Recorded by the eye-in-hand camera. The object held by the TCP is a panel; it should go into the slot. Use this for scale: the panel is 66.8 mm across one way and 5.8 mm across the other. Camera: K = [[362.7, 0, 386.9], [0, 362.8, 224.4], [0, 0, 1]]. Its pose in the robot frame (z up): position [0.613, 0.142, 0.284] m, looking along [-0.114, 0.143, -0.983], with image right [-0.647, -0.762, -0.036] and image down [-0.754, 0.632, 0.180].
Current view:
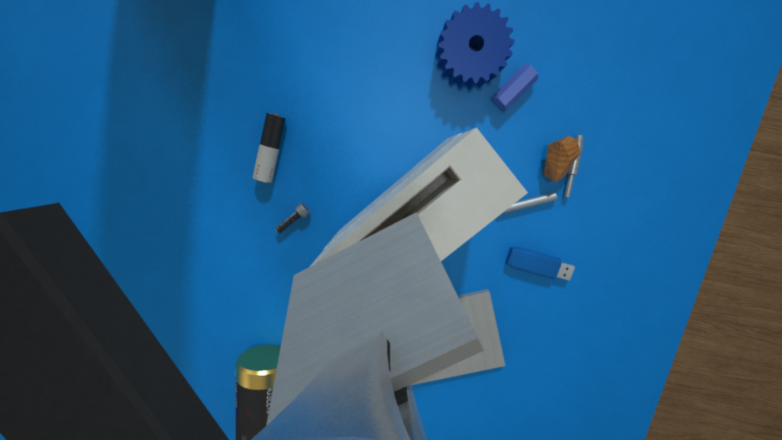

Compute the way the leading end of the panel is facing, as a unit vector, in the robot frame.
[0.31, -0.05, -0.95]

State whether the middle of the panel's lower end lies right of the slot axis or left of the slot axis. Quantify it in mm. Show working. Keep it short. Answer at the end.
Leading end at (356, 248), slot at (399, 219)
Gap along the axis ≈ 5.4 mm
Pushed straight in, it lands at (358, 245)
Its miss has a component of 41.2 px left
Scale that way ≈ 2.03 px/mm
Offset = 41.2 / 2.03 = 20.3 mm
So: Left, 20.3 mm

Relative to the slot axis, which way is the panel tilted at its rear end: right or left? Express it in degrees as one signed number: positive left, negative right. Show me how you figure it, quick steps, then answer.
Leading end at (356, 248)
50 mm back along its center line: (364, 317)
If it were straight, that would be at (339, 283)
The difference has a component of 22.8 px right
At about 2.83 px/mm, that's 22.8 / 2.83 = 8.1 mm
Its rear end leans asin(8.1 / 50) = 9° that way, so its leading end points left
So: -9

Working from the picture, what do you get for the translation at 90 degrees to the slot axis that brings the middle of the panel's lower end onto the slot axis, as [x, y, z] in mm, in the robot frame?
[-3.1, -24.0, 0.0]

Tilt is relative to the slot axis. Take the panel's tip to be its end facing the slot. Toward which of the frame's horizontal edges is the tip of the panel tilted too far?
Toward the top edge

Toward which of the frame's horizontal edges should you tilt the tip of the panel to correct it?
Toward the bottom edge

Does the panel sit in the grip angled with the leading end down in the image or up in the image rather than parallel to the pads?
Up

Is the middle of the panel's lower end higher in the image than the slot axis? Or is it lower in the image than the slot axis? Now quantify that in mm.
Lower, 13.2 mm

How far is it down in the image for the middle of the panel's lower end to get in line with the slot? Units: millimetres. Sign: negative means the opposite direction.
-13.2

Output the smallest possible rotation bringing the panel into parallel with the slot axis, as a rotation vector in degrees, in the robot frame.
[3, 18, 0]

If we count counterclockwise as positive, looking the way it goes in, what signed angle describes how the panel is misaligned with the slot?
-13°

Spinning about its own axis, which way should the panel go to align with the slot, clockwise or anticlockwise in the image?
It should go anticlockwise.

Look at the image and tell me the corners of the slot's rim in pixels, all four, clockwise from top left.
(341, 257), (449, 167), (460, 180), (351, 269)

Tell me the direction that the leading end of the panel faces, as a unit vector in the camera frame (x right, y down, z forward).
[-0.13, -0.44, 0.89]

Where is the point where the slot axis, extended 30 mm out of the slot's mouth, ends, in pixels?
(399, 232)

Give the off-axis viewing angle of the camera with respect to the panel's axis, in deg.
30°

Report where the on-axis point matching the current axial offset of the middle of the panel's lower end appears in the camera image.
(399, 221)
